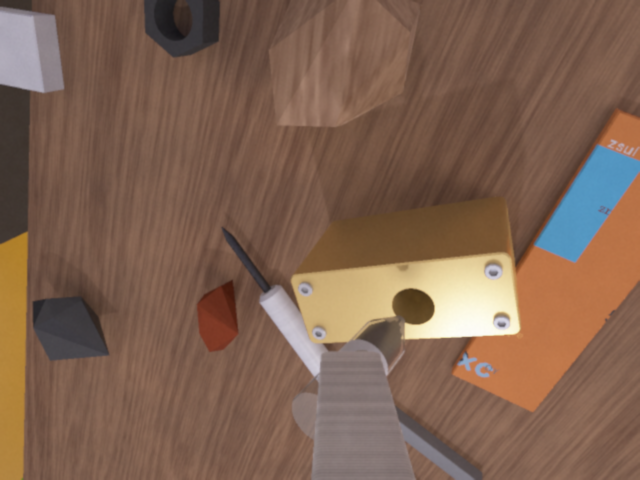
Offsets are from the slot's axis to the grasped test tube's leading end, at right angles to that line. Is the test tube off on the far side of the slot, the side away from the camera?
No
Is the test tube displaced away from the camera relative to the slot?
No
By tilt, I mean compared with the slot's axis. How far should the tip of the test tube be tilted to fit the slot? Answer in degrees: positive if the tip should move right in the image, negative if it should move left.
-14°
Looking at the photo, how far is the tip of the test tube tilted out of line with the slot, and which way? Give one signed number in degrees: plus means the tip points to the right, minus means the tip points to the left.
14°
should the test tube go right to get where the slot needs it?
yes
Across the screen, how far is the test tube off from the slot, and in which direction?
3.0 mm to the left
